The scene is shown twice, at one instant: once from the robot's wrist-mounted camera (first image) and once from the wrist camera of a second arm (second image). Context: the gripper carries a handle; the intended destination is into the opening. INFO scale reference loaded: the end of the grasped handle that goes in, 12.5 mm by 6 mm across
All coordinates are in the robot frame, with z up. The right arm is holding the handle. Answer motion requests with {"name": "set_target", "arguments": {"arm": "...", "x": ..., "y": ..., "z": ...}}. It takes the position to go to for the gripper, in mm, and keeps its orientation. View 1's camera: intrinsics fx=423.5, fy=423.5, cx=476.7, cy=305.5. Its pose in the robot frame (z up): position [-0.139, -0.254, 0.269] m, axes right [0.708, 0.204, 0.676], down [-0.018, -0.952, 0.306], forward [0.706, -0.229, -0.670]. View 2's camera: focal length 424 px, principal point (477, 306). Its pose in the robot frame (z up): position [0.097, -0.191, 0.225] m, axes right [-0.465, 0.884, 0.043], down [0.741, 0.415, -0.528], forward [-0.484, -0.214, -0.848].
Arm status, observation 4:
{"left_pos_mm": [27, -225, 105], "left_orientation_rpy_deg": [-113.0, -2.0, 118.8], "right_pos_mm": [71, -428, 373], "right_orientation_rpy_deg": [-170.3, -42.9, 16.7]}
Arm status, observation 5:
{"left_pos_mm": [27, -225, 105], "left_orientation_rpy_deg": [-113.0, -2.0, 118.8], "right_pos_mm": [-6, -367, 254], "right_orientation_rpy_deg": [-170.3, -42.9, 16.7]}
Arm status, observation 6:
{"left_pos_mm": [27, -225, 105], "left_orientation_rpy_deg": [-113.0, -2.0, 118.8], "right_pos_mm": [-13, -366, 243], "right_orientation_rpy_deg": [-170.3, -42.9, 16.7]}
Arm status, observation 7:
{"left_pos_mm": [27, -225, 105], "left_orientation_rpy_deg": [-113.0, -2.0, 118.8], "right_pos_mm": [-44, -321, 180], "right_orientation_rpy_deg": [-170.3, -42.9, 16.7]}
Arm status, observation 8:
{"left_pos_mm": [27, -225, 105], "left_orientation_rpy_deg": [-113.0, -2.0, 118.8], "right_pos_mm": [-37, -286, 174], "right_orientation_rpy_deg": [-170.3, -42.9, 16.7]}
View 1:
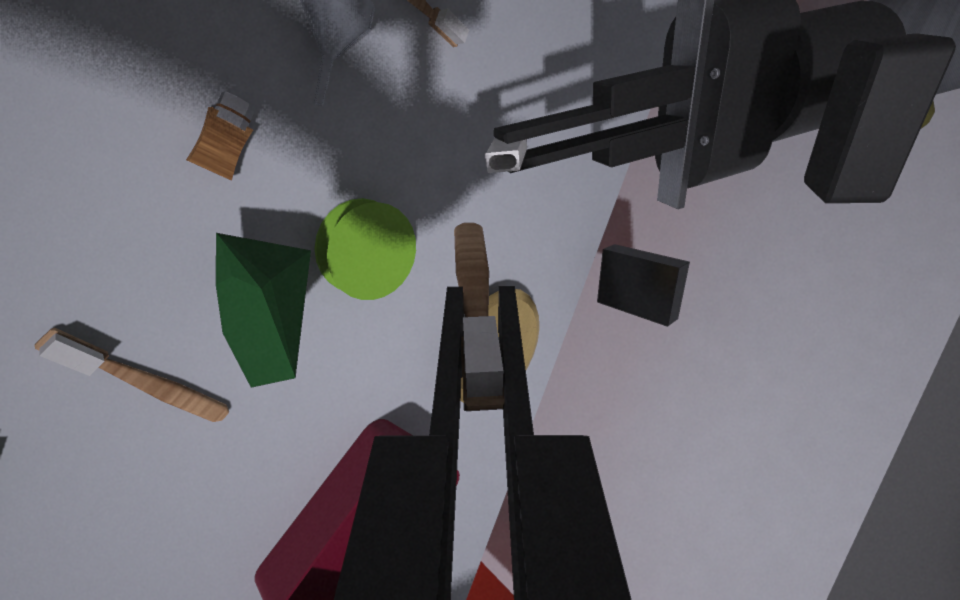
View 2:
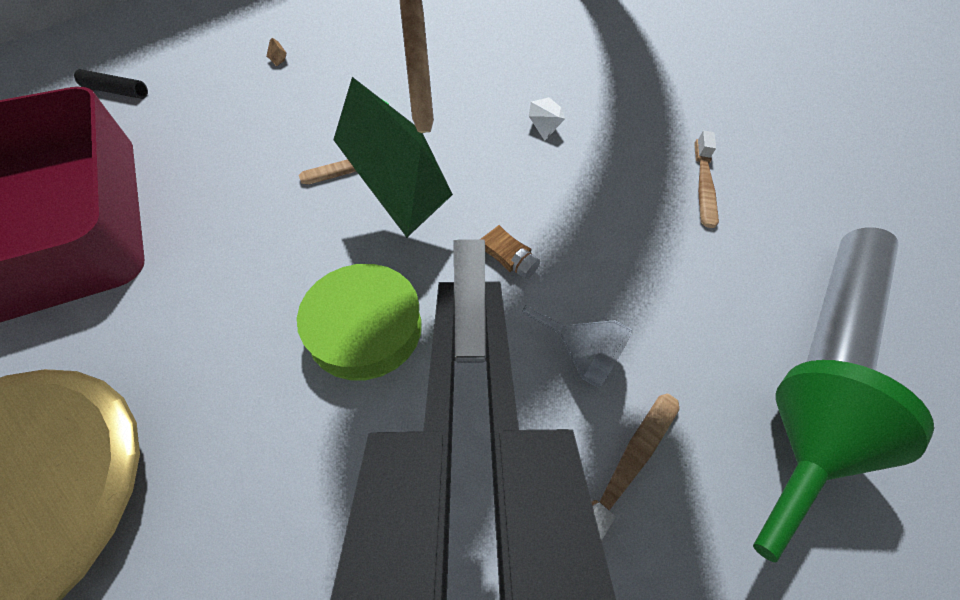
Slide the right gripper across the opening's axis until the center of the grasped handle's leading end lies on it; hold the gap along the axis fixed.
{"name": "set_target", "arguments": {"arm": "right", "x": -38, "y": -270, "z": 184}}
